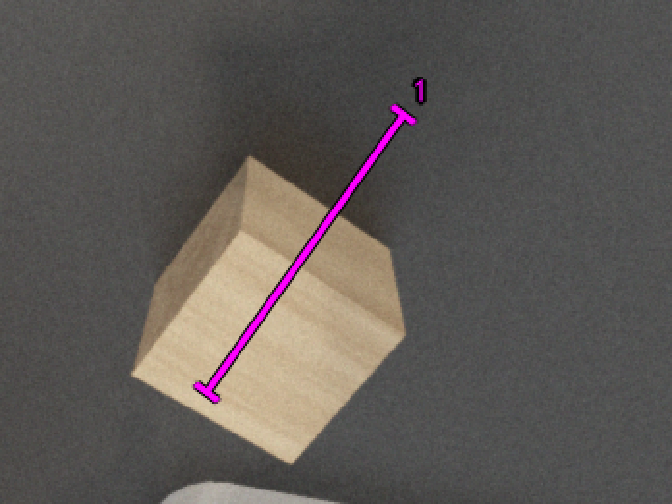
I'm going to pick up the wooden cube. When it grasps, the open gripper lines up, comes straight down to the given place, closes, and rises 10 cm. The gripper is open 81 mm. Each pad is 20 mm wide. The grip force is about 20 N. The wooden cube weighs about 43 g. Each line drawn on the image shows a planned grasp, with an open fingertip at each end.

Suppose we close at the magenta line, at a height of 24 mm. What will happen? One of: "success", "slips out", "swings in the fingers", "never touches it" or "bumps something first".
success
